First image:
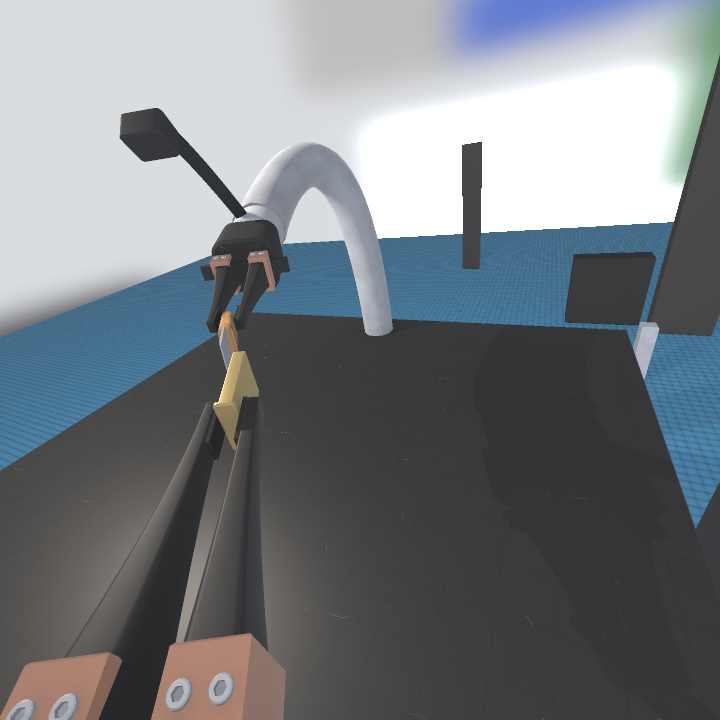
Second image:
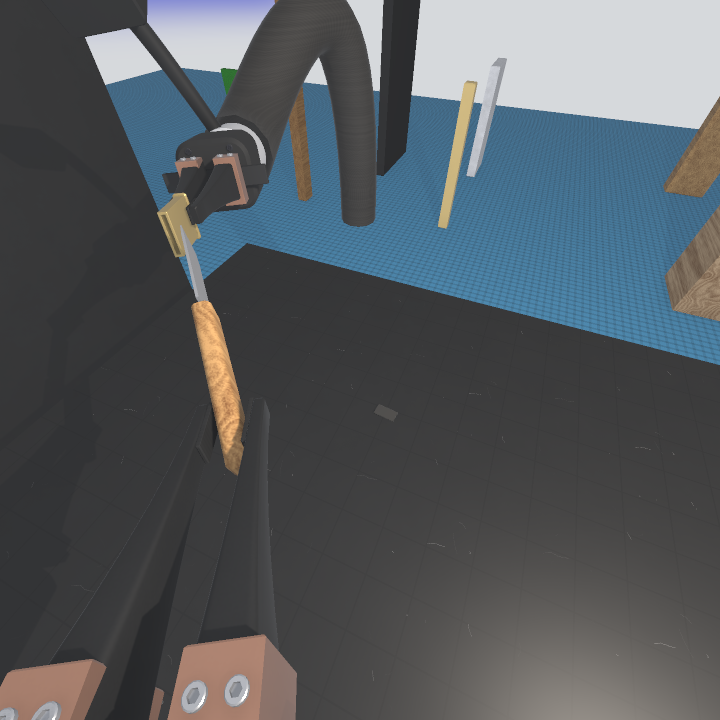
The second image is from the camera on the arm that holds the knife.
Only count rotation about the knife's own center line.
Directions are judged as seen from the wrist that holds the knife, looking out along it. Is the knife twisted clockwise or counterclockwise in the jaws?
clockwise
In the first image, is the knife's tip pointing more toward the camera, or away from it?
toward
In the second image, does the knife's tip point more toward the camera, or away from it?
away
